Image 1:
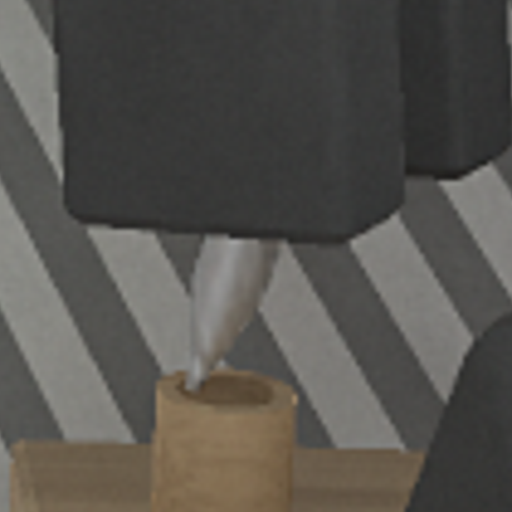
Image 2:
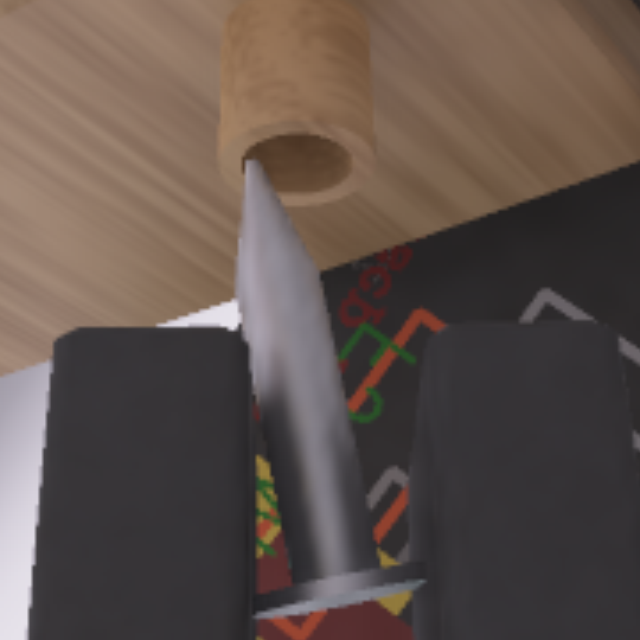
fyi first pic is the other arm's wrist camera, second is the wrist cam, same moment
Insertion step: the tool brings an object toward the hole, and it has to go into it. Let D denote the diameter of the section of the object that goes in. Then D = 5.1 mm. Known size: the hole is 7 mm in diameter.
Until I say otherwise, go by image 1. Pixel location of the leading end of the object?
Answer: (192,390)

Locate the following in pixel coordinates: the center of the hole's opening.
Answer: (226,390)

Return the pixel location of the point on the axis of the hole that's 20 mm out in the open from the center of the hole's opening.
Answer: (238,117)

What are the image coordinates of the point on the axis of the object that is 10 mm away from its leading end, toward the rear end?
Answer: (238,258)

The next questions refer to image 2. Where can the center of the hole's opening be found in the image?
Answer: (297,165)

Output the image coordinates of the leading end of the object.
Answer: (252,161)

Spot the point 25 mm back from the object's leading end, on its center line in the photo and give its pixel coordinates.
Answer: (334,565)

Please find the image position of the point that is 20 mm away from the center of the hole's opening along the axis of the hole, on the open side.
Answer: (300,466)

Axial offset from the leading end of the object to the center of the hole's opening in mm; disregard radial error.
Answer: 0.5 mm

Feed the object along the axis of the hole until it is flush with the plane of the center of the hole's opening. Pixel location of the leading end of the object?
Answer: (252,154)

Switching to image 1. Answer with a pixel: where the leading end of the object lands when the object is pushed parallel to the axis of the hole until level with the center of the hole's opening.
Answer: (192,397)

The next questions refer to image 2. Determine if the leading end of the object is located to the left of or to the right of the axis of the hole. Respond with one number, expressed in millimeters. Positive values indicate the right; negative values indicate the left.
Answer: -2.7

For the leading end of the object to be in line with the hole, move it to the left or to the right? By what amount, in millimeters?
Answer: Right, 2.7 mm

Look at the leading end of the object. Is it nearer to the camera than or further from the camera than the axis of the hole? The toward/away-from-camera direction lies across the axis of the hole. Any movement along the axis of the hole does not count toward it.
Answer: Nearer

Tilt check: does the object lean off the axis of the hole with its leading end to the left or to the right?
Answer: Left

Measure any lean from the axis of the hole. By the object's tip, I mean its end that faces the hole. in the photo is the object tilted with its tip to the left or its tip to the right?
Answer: left

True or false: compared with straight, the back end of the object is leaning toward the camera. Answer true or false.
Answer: false

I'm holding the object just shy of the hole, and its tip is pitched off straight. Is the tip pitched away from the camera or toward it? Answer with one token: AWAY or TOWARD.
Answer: TOWARD
